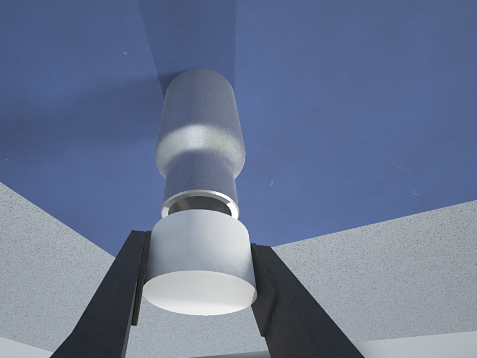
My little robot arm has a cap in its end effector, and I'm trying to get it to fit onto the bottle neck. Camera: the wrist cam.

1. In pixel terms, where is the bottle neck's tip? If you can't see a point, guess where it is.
[199, 216]
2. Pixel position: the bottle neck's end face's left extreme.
[162, 215]
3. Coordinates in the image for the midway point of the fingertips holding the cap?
[198, 255]
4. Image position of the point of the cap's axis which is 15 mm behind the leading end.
[199, 279]
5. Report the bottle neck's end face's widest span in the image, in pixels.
75 px
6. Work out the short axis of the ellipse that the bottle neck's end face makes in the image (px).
44 px
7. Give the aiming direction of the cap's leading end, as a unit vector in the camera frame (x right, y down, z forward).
[0.04, -0.65, 0.76]
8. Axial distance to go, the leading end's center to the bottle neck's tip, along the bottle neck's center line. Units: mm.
9.4 mm
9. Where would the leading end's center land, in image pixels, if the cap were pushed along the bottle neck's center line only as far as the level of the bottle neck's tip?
[199, 216]
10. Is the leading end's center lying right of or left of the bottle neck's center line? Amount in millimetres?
0.0 mm
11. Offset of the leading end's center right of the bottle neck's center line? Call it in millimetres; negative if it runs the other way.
0.0
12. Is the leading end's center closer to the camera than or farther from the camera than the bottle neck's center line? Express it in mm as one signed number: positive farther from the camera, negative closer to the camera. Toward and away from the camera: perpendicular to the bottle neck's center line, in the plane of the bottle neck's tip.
0.0
